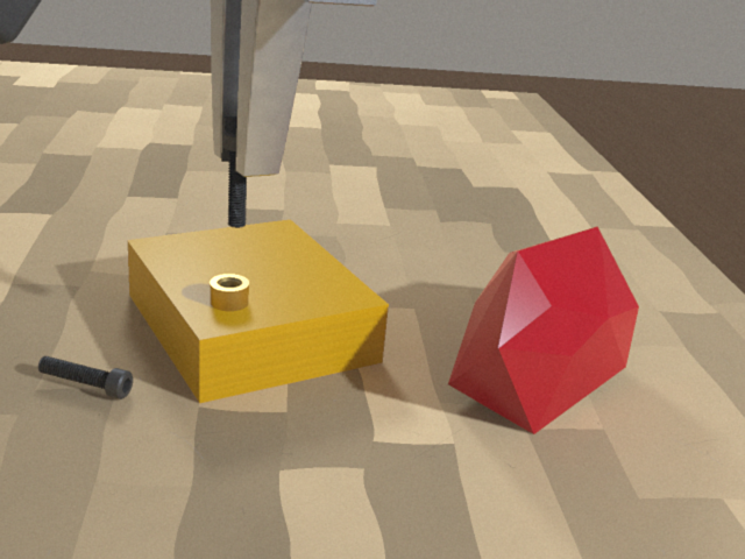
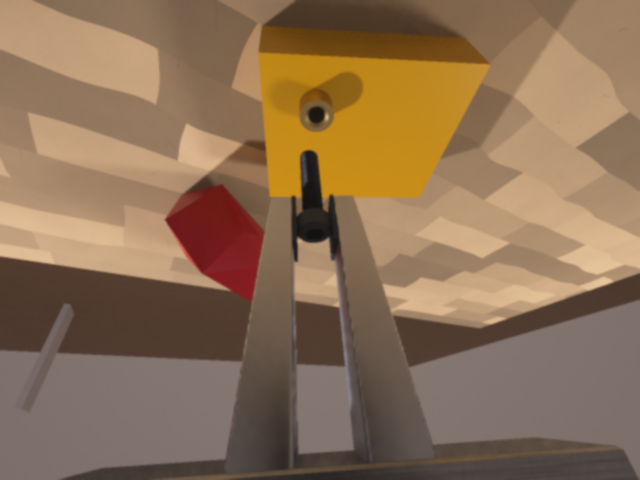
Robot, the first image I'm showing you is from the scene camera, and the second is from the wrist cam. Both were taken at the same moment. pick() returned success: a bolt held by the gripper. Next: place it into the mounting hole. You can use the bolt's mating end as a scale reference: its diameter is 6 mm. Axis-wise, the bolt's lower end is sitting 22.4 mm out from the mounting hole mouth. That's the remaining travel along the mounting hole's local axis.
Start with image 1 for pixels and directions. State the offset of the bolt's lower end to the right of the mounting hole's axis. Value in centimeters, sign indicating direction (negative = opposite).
0.20

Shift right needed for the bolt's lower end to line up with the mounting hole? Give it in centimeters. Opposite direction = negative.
-0.20

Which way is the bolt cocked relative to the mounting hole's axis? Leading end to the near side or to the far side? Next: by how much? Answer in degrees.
0°

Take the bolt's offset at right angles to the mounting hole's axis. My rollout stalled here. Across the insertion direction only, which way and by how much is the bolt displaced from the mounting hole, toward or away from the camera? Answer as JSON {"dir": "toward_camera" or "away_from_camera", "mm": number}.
{"dir": "toward_camera", "mm": 3.6}

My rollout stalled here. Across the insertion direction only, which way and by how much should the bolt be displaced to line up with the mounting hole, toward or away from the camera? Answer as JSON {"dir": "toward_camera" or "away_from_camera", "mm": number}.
{"dir": "away_from_camera", "mm": 3.6}

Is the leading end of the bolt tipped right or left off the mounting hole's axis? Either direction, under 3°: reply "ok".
ok

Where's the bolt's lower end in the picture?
(236, 224)

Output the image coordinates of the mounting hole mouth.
(229, 282)

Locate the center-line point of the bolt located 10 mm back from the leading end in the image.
(237, 195)

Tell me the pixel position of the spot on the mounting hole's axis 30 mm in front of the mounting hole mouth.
(231, 198)

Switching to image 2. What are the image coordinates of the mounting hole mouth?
(316, 116)

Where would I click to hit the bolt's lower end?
(308, 156)

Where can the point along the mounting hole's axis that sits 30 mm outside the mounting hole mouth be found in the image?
(323, 171)

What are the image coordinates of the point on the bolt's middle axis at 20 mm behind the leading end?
(312, 203)

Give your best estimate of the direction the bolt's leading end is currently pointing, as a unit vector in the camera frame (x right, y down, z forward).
[-0.06, -0.81, 0.59]

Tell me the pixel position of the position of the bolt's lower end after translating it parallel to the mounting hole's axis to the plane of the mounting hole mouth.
(305, 117)

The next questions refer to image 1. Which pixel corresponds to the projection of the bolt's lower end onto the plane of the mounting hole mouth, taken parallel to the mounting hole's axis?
(235, 287)

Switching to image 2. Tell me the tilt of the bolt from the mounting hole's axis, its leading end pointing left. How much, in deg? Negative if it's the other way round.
0
